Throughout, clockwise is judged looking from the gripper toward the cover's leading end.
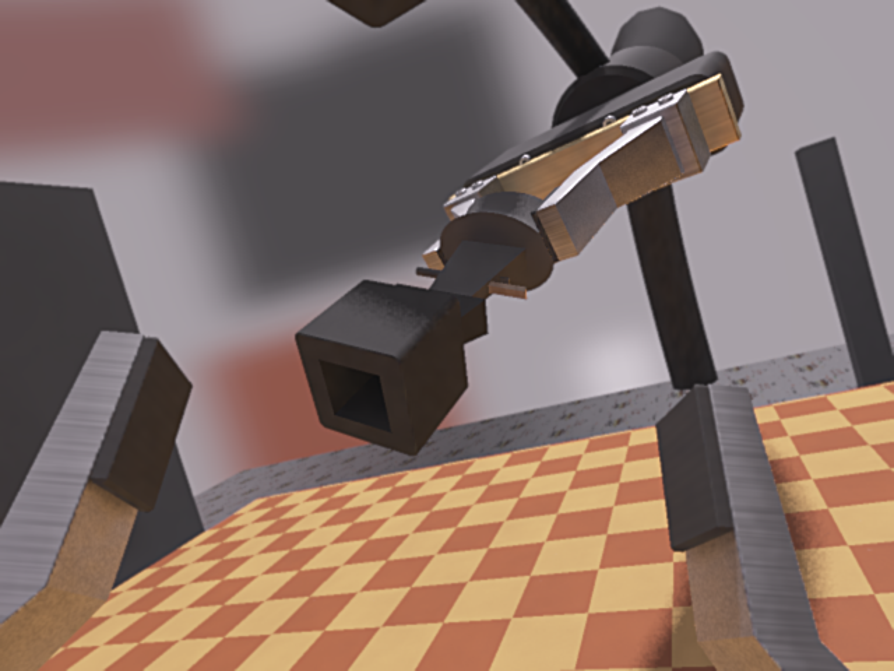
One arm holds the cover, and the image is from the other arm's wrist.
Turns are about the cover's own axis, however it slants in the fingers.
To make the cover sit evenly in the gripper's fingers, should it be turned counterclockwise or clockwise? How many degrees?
25.7 degrees clockwise
